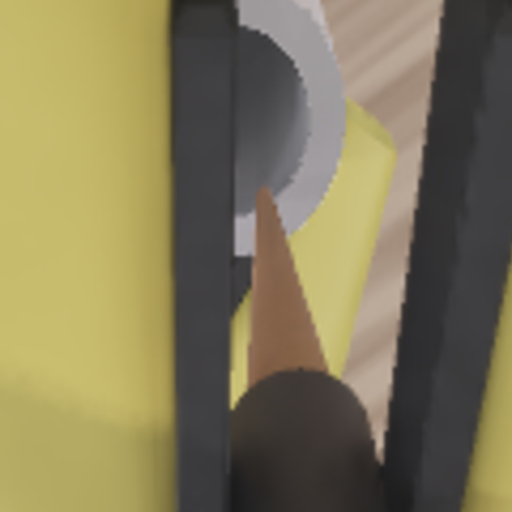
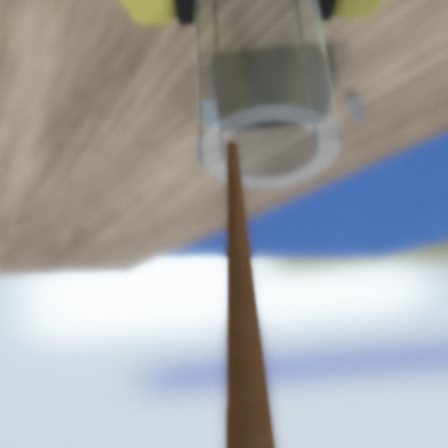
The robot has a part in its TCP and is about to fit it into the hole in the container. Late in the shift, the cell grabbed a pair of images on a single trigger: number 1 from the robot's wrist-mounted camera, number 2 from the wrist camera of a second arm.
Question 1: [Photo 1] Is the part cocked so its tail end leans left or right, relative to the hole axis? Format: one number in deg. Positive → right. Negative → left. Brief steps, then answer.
Leading end at [264, 195]
30 mm back along its center line: [285, 364]
If it were straight, that would be at [285, 364]
The difference has a component of 0.0 px right
At about 19.22 px/mm, that's 0.0 / 19.22 = 0.0 mm
Its tail end leans asin(0.0 / 30) = 0° that way
So: 0

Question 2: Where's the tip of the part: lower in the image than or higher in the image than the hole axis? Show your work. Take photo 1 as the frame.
Leading end at [264, 195], hole at [230, 124]
Gap along the axis ≈ 0.5 mm
Pushed straight in, it lands at [264, 193]
Its miss has a component of 69.1 px down in the image
Scale that way ≈ 18.61 px/mm
Offset = 69.1 / 18.61 = 3.7 mm
So: Lower
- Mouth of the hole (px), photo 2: [269, 151]
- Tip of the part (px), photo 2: [232, 144]
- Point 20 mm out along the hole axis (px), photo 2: [288, 345]
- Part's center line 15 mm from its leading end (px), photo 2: [241, 289]
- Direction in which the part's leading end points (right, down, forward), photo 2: [-0.06, -0.90, 0.44]
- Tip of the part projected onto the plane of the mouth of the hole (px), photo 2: [232, 141]

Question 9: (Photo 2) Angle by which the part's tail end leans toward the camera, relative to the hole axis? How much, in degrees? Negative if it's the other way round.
0

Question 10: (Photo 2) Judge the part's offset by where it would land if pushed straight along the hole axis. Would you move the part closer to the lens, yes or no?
No

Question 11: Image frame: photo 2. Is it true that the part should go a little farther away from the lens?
Yes
